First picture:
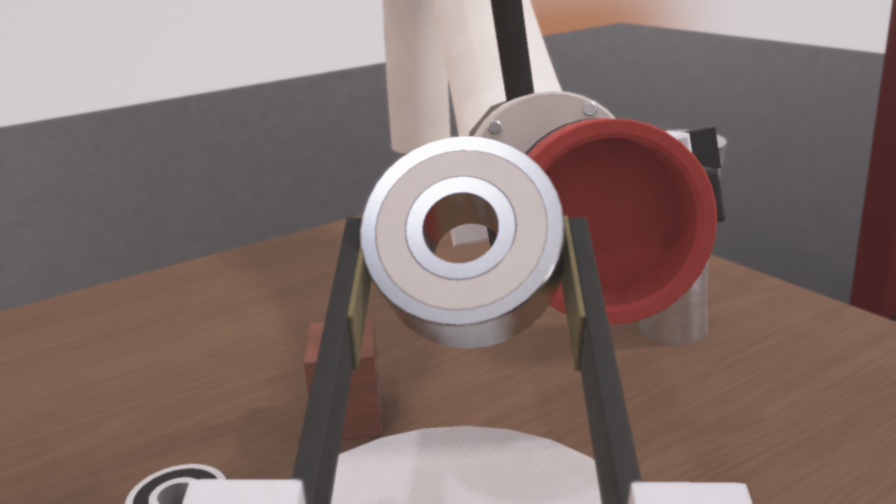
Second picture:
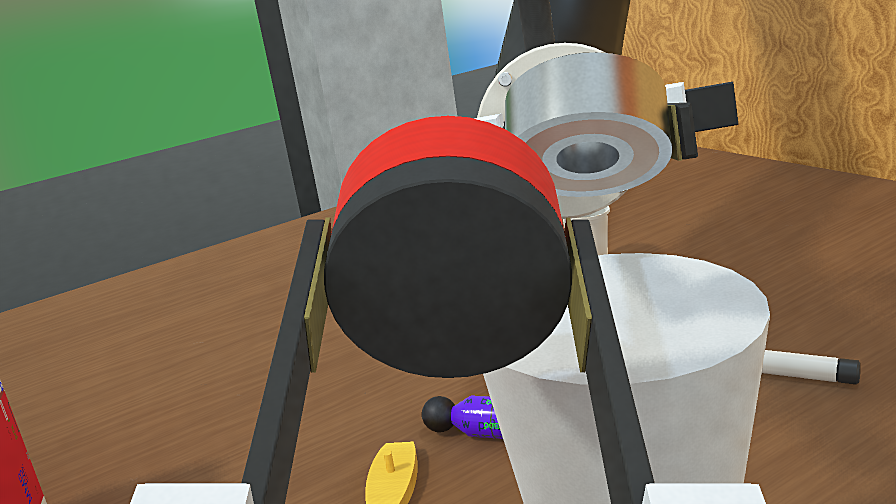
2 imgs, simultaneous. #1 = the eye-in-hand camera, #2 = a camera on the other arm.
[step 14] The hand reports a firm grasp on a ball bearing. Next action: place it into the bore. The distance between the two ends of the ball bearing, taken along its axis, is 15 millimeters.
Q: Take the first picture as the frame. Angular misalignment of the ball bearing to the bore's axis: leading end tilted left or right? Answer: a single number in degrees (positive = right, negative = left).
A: 7
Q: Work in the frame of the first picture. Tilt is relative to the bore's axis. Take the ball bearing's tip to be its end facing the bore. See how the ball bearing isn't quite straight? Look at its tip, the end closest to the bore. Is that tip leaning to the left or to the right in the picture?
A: Right
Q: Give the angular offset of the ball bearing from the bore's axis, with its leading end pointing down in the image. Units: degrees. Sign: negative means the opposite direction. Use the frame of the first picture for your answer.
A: 30
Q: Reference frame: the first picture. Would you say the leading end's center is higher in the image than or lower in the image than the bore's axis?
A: Lower
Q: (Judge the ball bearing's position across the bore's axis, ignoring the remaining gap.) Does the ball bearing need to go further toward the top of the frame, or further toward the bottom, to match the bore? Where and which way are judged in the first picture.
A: Further toward the top
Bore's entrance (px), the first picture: (612, 223)
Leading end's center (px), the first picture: (470, 256)
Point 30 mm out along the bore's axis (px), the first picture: (641, 245)
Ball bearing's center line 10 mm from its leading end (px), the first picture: (463, 237)
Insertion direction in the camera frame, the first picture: [0.02, -0.16, 0.99]
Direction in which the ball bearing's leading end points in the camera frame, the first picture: [0.14, 0.35, 0.92]
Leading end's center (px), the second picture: (587, 158)
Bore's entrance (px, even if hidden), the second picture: (447, 215)
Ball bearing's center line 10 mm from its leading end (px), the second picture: (585, 119)
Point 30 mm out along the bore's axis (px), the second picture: (447, 144)
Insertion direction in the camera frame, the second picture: [0.00, 0.57, -0.82]
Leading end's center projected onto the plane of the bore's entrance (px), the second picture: (601, 206)
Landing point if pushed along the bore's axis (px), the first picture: (469, 241)
